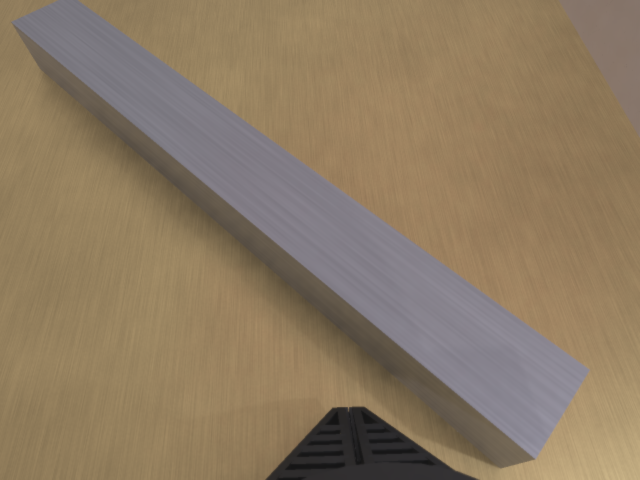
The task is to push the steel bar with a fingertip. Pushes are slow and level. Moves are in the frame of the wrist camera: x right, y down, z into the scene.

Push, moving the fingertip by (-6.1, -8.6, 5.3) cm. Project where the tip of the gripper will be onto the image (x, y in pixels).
(191, 156)

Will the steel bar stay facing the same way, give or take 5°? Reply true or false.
true
